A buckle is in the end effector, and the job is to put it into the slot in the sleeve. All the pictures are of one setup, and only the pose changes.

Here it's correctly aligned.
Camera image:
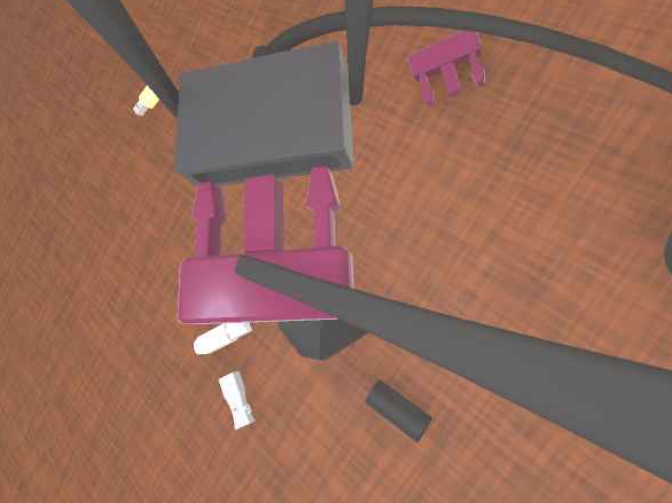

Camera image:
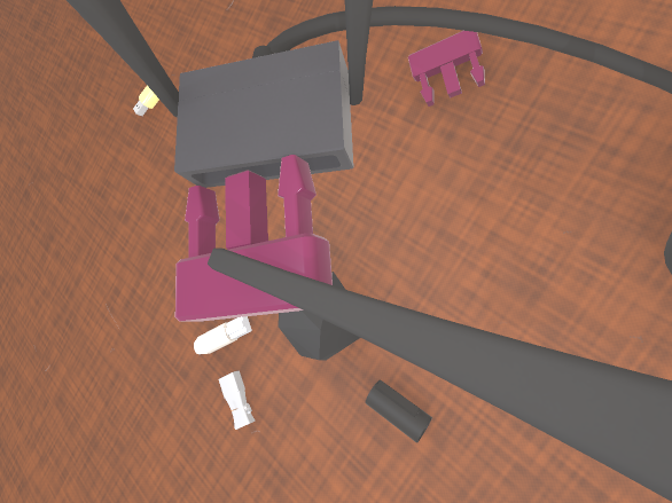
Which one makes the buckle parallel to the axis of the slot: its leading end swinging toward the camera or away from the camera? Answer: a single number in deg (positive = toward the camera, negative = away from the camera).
0.8
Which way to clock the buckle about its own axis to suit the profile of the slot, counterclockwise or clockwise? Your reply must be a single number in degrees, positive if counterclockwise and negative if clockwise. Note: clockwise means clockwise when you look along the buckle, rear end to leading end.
-15.1
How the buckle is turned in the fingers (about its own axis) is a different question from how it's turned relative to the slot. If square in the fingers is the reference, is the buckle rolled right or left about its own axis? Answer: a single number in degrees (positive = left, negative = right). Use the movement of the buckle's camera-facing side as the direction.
19.6
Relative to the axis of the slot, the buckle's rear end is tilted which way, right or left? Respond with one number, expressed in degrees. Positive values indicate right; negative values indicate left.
2.2
